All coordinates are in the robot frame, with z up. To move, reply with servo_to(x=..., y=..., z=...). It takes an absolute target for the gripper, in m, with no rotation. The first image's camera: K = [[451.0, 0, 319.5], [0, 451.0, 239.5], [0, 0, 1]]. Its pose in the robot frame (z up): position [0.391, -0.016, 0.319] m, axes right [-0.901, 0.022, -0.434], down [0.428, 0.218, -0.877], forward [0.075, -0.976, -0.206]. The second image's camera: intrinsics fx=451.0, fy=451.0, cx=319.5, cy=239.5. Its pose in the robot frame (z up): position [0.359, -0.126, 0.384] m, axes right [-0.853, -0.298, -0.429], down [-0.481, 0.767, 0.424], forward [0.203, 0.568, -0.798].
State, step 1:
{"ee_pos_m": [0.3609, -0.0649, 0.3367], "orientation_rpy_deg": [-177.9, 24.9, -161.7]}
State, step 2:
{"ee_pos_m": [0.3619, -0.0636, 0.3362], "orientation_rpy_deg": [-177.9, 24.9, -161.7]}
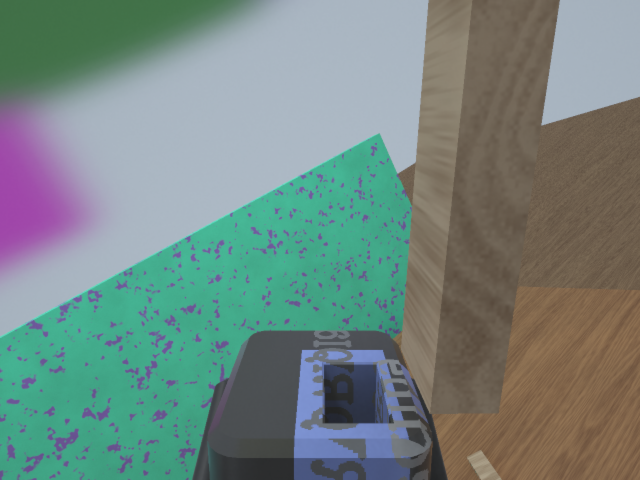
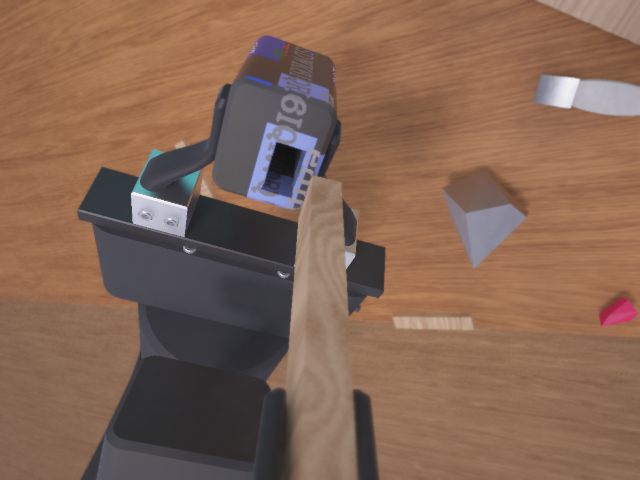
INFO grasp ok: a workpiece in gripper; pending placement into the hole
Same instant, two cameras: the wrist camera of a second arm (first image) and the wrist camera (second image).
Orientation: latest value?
[-177.9, 24.9, -161.7]

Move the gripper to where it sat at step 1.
servo_to(x=0.3609, y=-0.0649, z=0.3367)
